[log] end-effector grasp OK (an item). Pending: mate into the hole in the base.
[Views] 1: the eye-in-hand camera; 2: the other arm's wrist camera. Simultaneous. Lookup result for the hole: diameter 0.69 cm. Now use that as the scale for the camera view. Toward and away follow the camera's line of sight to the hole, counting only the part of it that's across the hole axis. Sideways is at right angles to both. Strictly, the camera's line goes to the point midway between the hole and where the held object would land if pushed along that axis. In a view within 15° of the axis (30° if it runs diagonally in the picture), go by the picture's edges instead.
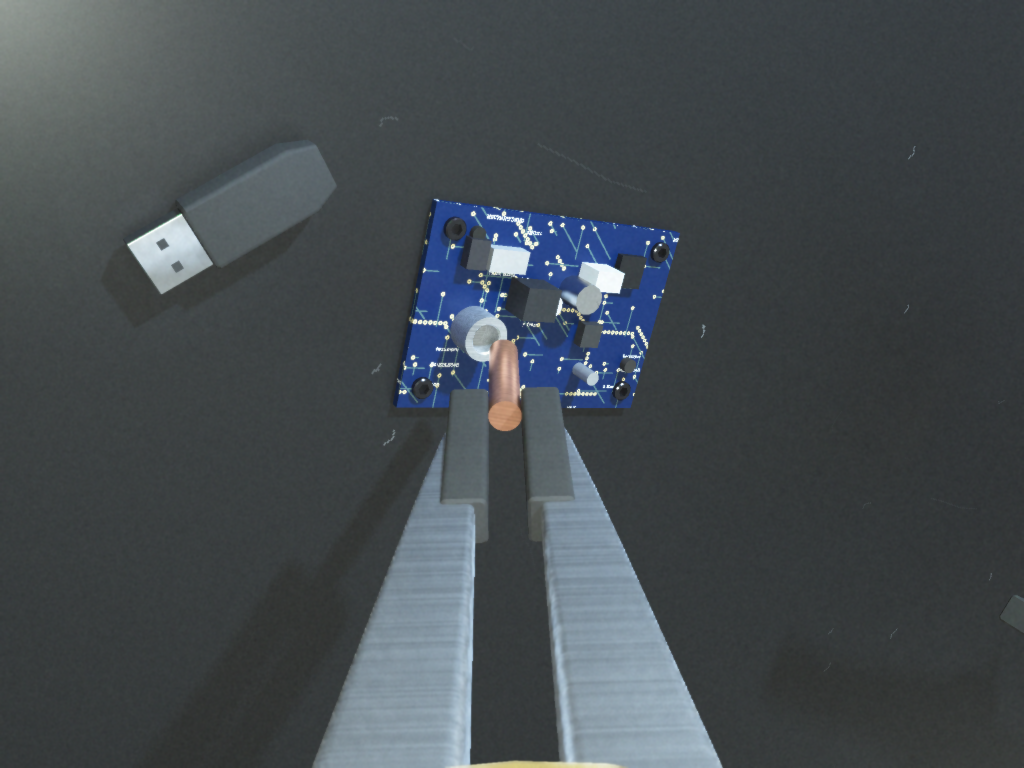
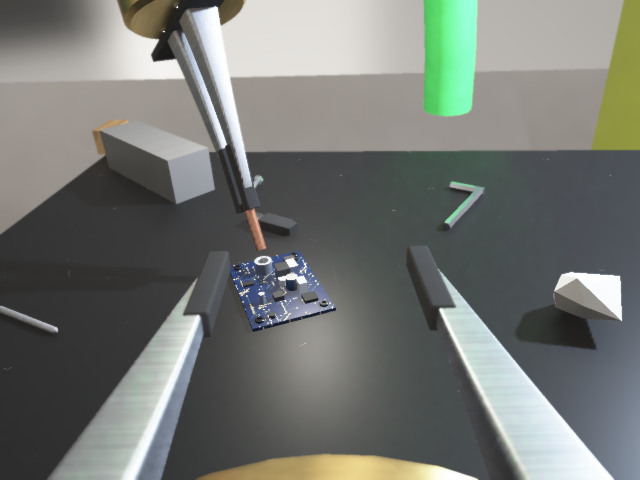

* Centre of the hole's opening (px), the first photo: [486, 339]
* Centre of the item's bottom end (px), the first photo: [503, 352]
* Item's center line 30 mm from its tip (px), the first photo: [504, 411]
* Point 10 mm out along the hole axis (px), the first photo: [507, 355]
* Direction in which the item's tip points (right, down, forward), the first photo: [-0.02, -0.42, 0.91]
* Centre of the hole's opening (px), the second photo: [262, 260]
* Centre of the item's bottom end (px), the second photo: [261, 249]
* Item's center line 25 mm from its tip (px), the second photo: [250, 212]
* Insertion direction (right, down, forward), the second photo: [0.05, 0.86, 0.50]
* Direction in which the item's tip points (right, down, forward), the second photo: [0.28, 0.95, 0.09]
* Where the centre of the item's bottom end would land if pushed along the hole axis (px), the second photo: [262, 260]
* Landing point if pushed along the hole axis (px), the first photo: [486, 339]
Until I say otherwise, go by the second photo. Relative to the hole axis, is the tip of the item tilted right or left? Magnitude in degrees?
Right, 10°
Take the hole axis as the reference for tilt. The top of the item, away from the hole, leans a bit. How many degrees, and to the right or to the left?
10° to the left
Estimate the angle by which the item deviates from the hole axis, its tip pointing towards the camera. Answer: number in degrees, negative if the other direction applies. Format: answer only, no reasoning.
+26
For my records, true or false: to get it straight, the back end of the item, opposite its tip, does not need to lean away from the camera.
True
